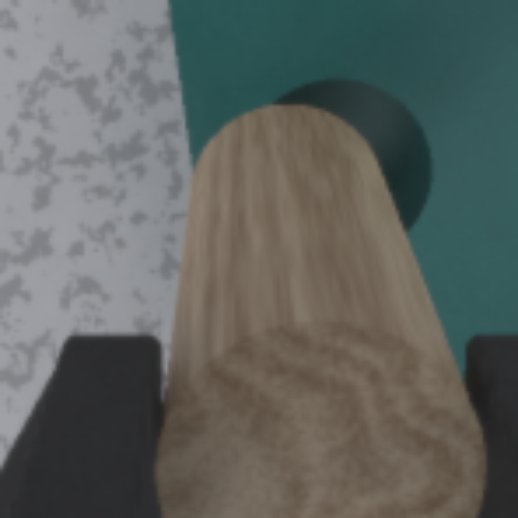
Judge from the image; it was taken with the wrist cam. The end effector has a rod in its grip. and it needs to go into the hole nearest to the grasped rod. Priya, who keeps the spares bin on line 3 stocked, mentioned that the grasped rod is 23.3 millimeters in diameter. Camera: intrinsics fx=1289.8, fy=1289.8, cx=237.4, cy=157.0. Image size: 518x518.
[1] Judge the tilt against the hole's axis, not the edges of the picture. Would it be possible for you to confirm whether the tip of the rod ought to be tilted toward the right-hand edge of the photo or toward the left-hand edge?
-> It ought to be tilted toward the right-hand edge.
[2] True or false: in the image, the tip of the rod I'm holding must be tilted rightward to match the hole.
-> True
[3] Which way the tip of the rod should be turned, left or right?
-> It should be turned to the right.
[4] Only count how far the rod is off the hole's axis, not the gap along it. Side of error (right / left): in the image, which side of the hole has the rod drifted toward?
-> Left
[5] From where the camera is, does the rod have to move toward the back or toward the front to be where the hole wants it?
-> back
